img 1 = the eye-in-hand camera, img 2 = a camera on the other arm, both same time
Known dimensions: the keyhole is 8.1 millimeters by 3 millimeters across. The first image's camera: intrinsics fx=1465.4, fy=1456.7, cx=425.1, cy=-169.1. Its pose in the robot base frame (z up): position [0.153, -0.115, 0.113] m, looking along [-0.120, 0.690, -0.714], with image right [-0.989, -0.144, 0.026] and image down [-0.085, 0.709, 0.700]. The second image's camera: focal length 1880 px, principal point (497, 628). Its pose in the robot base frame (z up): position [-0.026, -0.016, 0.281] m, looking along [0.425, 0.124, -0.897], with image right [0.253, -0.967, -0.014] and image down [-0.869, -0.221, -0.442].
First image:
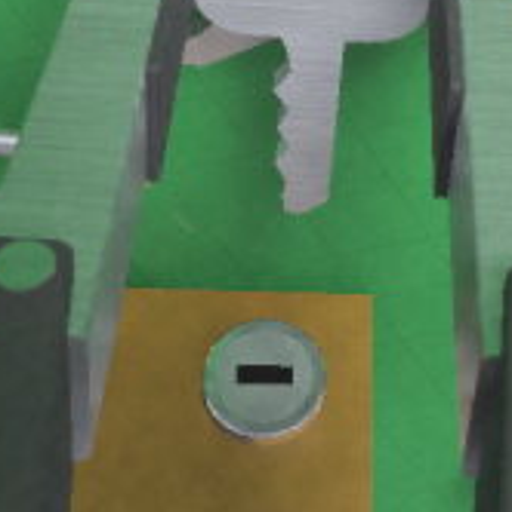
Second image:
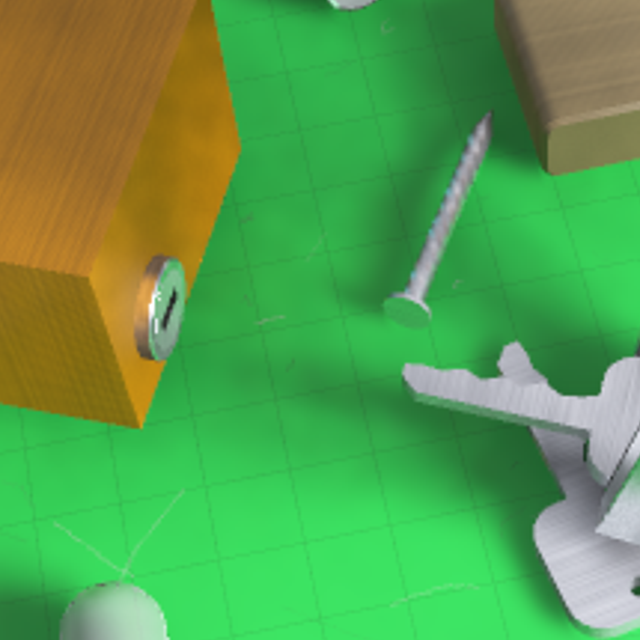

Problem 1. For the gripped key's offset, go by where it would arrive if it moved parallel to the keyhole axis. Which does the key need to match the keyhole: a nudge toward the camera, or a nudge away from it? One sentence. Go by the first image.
It needs a nudge toward the camera.

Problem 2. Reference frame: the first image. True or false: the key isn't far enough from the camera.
False

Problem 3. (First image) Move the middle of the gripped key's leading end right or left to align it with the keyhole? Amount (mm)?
2 mm left

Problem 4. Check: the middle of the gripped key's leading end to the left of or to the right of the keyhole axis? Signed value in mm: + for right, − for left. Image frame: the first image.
2

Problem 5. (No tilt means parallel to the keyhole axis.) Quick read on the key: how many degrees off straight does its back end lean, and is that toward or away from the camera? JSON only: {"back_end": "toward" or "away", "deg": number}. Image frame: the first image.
{"back_end": "away", "deg": 4}

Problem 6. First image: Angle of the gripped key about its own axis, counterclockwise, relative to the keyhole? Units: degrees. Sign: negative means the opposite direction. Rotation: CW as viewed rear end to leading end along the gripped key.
-2

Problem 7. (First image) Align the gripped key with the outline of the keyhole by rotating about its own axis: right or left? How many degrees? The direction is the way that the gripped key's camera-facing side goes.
2° right
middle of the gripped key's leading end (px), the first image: (295, 203)
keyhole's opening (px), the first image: (264, 375)
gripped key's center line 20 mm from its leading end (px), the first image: (303, 102)
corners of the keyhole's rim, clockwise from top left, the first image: (236, 364), (293, 366), (292, 385), (235, 384)
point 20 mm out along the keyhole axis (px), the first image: (269, 308)
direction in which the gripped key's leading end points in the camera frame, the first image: [-0.10, 0.76, 0.64]
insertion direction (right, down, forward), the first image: [-0.11, 0.71, 0.69]
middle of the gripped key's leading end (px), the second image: (403, 373)
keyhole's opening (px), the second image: (169, 309)
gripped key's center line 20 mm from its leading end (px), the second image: (518, 399)
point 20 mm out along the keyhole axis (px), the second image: (281, 329)
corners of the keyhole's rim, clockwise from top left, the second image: (174, 285), (177, 296), (163, 334), (160, 324)
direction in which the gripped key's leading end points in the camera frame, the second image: [-0.97, -0.22, 0.04]
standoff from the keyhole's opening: 42 mm
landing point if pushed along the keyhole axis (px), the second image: (168, 331)
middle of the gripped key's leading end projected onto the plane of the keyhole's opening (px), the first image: (282, 355)

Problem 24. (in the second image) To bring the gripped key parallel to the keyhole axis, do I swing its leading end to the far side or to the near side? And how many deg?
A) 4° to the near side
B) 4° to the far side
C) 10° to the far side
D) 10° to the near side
B

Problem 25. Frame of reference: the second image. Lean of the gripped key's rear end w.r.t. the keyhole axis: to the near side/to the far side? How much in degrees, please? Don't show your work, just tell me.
4° to the far side
